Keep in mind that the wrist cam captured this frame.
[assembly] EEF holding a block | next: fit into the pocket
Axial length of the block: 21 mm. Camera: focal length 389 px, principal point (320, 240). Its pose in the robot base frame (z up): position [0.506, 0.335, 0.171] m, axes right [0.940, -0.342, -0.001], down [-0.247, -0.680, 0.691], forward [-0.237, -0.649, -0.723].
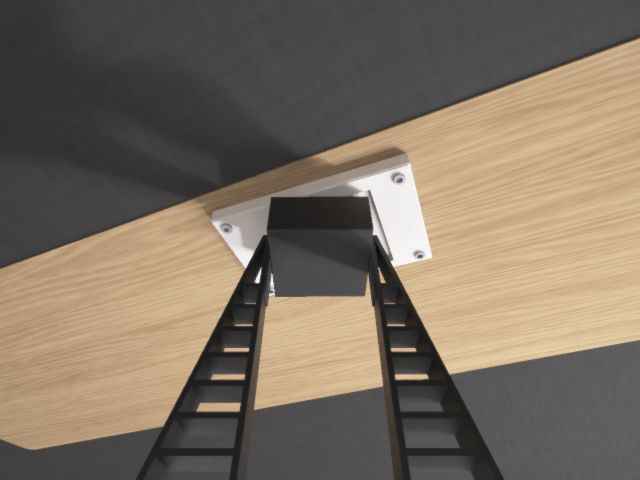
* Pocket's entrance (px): (335, 240)
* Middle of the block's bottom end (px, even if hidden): (319, 232)
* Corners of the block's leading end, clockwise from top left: (272, 197), (367, 196), (360, 261), (279, 262)
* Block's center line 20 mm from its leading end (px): (320, 264)
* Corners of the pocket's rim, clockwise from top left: (270, 218), (370, 189), (394, 260), (307, 281)
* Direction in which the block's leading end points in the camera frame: [-0.01, -0.69, 0.73]
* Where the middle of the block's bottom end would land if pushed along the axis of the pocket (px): (319, 229)
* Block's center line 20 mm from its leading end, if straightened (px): (319, 264)

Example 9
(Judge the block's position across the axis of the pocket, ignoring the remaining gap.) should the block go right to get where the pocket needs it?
yes

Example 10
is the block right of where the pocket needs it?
no

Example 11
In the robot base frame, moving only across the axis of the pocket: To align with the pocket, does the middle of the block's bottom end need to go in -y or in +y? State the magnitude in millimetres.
-y, 9 mm

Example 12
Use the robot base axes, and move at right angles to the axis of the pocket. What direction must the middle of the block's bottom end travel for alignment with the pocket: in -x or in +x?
+x

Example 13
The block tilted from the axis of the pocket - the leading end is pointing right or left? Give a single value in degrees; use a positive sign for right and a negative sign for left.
-0.7

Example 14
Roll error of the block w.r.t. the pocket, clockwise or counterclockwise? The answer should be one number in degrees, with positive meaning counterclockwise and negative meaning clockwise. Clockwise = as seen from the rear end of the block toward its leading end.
-20.0

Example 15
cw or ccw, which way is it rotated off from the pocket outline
cw

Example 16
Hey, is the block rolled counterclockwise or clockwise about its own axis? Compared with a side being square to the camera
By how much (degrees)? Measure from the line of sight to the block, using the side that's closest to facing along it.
Clockwise, 0.6°

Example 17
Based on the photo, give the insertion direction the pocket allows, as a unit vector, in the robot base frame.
[0.00, 0.00, -1.00]

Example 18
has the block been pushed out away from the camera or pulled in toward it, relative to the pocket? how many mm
pulled in toward the camera, 7 mm

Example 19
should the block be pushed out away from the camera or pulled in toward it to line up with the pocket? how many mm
pushed out away from the camera, 7 mm

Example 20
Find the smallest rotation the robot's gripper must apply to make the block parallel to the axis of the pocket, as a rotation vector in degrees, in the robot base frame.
[0, -1, 0]
